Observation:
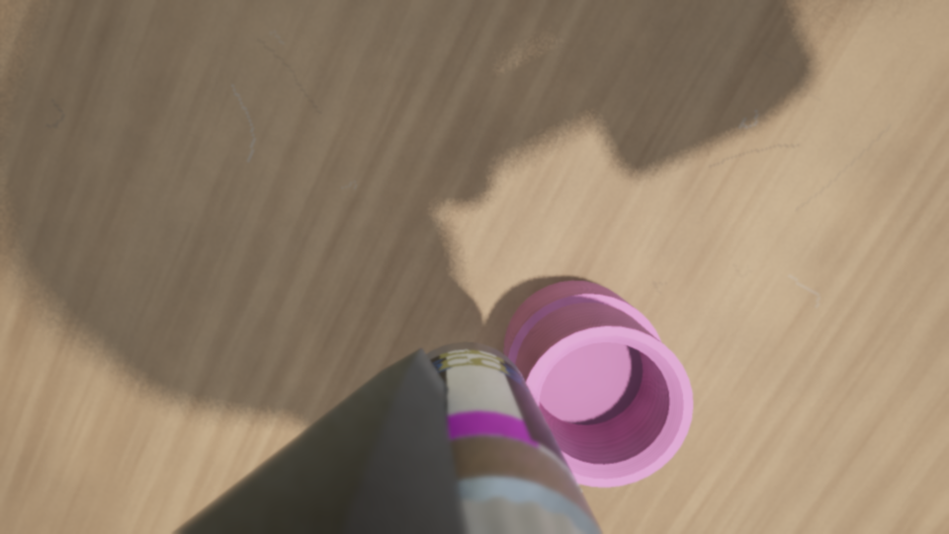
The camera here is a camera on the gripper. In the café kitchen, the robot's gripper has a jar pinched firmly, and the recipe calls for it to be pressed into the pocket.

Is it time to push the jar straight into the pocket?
Not yet. Swing the jar's back end 6 degrees left and 3 degrees away from the camera, pivoting on its leading end. Shift the jar 27.0 mm right and 9.3 mm away from the camera. Then slide it straight in.

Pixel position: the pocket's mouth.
(606, 409)

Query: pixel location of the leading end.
(463, 401)

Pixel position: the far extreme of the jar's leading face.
(476, 451)

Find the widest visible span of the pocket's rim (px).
134 px

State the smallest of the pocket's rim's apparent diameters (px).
123 px

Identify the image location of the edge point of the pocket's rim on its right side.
(672, 394)

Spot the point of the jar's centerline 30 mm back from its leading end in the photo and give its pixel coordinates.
(473, 485)

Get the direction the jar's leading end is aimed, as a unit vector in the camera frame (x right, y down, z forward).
[-0.06, -0.09, 0.99]

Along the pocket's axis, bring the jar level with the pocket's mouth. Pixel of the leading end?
(464, 395)
